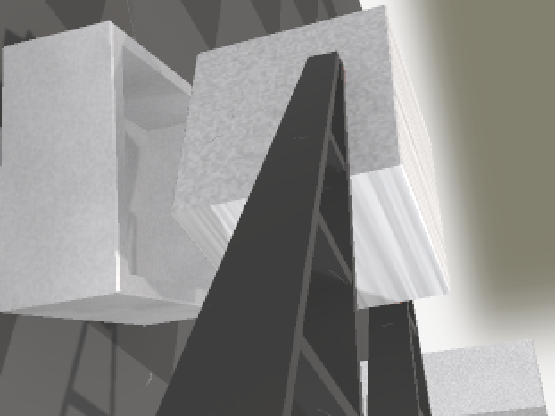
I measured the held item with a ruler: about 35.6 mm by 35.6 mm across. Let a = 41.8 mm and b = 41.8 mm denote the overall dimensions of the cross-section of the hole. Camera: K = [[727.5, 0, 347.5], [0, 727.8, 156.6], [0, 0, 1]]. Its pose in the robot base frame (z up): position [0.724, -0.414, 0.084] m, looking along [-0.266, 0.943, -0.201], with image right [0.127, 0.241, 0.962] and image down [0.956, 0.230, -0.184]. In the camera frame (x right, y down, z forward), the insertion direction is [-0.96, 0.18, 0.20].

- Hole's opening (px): (180, 181)
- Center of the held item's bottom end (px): (229, 191)
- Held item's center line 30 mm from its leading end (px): (391, 156)
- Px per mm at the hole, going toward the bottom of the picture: 5.0
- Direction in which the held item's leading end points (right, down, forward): [-0.96, 0.21, 0.20]
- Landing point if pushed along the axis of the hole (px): (157, 204)

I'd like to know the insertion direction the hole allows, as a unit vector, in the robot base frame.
[0.00, 0.00, -1.00]

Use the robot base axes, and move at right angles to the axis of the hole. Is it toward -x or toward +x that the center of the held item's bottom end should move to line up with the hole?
-x

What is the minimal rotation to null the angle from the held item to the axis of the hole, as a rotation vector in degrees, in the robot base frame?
[0, 1, 0]

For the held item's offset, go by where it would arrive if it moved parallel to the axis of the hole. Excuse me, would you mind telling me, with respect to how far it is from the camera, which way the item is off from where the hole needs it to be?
Too near the camera

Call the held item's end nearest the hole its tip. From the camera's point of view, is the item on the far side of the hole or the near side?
The near side

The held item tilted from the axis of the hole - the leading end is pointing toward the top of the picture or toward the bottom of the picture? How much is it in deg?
Down, 2°

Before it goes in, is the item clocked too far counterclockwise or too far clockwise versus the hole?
clockwise

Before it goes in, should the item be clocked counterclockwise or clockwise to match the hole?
counterclockwise

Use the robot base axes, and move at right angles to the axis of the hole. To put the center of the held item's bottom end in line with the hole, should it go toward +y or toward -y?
+y
